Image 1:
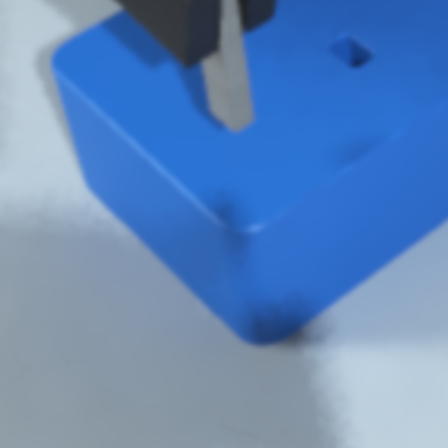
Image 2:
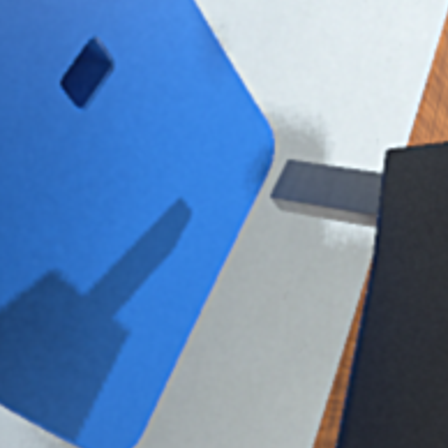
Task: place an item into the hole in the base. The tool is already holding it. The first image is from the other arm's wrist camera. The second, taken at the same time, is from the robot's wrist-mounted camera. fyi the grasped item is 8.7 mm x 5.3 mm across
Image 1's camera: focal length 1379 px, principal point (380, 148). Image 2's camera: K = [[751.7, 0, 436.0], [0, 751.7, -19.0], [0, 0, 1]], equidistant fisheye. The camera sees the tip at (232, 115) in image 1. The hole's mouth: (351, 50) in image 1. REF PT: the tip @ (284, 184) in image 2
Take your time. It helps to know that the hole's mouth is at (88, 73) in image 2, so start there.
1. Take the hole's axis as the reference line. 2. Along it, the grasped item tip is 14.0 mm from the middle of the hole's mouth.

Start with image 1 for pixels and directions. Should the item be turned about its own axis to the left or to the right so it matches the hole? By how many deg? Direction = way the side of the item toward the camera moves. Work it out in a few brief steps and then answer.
Across its tip, its midline runs from (222, 122) to (242, 109)
Matched to the hole, that would run from (222, 122) to (242, 109)
So it's rolled about 0°
=> 0 degrees
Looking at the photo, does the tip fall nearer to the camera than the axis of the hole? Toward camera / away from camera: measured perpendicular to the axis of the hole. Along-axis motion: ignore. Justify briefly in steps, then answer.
Image 1: tip at (232, 115), hole at (351, 50)
Image 2: tip at (284, 184), hole at (88, 73)
Let g be the gap along the axis, d the offset away from image 1's camera, and s the offset to the right in image 1
s ≈ -26.7 mm
In image 1 it looks -11.4 mm out along the axis: 0.73 g + 0.68 d + 0.04 s = -11.4
In image 2 it looks 37.0 mm out along the axis: 0.67 g - 0.7 d - 0.24 s = 37.0
Solving: g = 14.0 mm, d = -30.3 mm
=> Yes
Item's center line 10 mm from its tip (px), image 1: (226, 79)
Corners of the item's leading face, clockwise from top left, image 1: (209, 110), (229, 98), (256, 120), (235, 133)
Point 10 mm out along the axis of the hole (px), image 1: (348, 17)
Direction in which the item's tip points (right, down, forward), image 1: [0.04, 0.68, 0.73]
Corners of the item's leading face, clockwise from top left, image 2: (288, 157), (299, 173), (280, 212), (269, 196)
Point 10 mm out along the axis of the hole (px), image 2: (133, 80)
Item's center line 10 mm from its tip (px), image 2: (332, 192)
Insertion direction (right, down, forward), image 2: [-0.93, -0.02, 0.37]
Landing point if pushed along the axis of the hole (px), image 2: (223, 173)
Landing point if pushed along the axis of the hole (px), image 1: (240, 162)
